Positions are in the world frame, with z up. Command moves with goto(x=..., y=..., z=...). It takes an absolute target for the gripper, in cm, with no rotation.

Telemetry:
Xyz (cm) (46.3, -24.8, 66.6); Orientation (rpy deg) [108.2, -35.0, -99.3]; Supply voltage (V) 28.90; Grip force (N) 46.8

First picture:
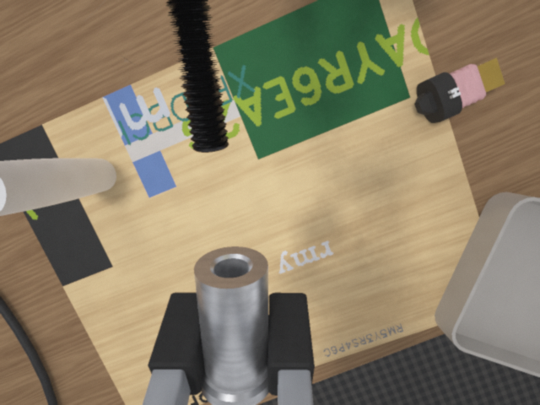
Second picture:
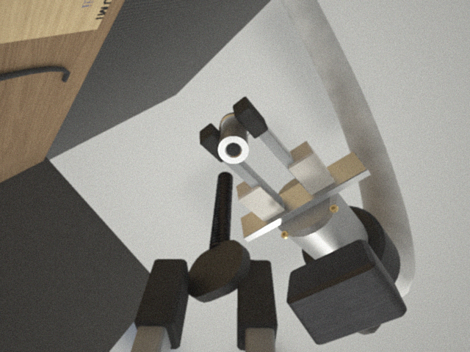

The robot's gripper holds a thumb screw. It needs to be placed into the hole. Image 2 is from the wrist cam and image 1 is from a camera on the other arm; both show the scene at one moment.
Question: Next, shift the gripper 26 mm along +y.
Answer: goto(x=46.3, y=-22.2, z=66.6)
